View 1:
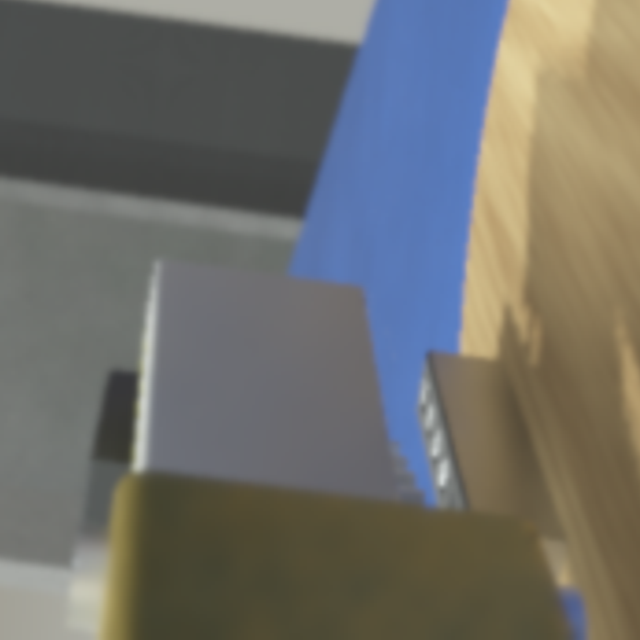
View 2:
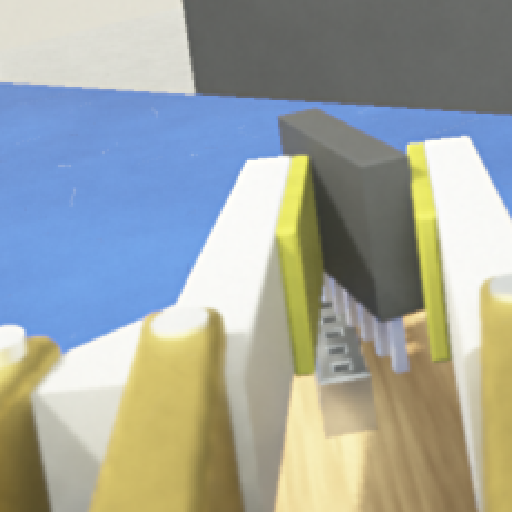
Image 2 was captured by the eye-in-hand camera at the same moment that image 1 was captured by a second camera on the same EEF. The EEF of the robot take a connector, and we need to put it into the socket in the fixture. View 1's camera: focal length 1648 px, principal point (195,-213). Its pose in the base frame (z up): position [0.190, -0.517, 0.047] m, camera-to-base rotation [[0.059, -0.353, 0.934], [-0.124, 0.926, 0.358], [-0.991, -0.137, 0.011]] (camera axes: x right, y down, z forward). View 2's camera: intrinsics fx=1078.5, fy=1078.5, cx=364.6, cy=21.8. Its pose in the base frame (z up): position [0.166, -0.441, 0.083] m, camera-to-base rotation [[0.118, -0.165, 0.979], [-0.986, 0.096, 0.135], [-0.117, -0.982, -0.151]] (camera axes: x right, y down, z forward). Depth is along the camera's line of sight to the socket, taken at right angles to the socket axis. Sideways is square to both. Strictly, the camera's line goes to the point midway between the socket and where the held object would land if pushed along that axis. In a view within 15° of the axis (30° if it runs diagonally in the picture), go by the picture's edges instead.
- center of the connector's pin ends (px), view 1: (418,492)
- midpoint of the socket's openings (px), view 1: (440,464)
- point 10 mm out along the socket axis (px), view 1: (328,448)
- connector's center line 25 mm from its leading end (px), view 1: (117,449)
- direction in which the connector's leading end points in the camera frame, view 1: [0.99, 0.14, -0.01]
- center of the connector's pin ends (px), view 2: (361,331)
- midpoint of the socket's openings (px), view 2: (331,325)
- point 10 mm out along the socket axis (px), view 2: (322,258)
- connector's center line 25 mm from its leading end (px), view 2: (338,147)
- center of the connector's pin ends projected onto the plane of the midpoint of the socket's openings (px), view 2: (364,357)
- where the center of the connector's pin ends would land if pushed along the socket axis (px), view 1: (462,498)
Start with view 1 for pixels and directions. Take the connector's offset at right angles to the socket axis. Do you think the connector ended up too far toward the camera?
Yes
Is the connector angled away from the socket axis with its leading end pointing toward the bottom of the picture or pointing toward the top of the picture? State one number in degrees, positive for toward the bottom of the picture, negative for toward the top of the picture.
0
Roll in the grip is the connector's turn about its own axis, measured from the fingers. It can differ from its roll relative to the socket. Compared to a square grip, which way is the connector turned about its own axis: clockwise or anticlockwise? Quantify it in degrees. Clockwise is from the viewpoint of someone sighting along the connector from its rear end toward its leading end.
anticlockwise, 22°
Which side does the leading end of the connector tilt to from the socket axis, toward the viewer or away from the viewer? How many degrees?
0°
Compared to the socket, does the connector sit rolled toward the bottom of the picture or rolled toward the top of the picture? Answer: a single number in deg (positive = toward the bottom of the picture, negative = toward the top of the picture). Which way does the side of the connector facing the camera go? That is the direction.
-14
